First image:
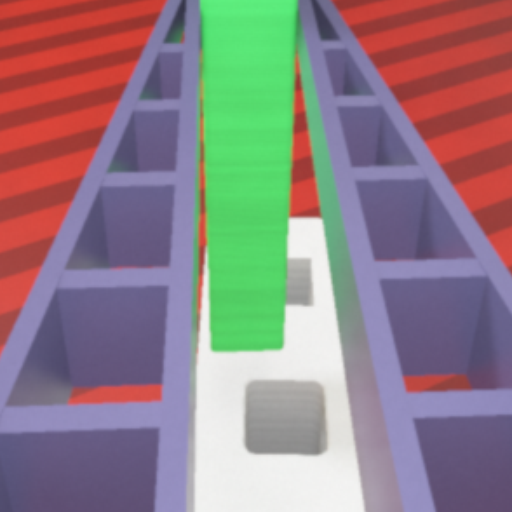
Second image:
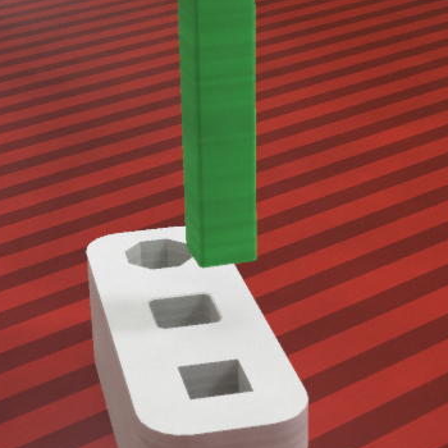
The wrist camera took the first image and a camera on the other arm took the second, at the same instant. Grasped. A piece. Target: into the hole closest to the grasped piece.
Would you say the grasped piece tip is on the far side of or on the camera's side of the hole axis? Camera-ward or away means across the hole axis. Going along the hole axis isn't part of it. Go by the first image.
Far side
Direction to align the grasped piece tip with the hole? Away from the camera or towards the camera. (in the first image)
Towards
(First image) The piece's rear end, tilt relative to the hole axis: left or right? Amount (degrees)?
0.0 degrees
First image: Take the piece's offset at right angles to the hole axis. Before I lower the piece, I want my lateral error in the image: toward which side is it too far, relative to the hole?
The left.
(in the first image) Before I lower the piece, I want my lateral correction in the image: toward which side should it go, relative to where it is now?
The right.
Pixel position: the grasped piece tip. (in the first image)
[246, 320]
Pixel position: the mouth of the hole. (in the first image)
[285, 414]
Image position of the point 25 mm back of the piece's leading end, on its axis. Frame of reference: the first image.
[246, 233]
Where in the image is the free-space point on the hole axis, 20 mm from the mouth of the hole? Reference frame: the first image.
[288, 352]
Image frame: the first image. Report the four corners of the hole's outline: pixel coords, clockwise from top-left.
[245, 378], [323, 379], [328, 454], [244, 452]
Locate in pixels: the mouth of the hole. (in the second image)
[184, 309]
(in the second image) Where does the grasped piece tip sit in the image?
[220, 252]
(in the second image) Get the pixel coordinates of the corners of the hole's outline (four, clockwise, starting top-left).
[147, 299], [208, 291], [222, 320], [158, 328]
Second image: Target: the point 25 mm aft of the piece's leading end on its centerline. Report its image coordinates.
[218, 161]
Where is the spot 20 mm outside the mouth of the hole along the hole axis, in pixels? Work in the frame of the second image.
[181, 242]
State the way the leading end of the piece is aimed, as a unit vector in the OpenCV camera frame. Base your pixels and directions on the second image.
[0.05, 0.90, 0.43]
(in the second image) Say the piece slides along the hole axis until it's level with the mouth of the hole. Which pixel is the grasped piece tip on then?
[222, 319]
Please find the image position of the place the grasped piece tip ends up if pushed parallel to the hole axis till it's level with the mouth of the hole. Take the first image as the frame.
[245, 381]
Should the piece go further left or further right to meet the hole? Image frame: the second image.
left
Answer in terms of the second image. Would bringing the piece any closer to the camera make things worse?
Yes
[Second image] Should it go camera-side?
No.
